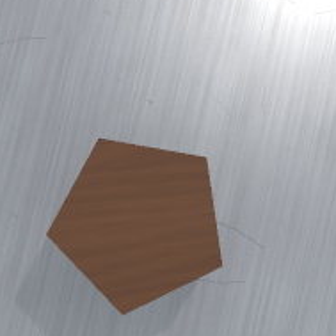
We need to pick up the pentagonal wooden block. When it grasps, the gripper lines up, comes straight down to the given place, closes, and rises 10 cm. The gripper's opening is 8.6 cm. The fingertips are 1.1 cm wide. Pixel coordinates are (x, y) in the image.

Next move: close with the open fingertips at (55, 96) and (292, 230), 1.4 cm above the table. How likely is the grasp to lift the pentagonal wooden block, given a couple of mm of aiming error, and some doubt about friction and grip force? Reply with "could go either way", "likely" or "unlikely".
could go either way
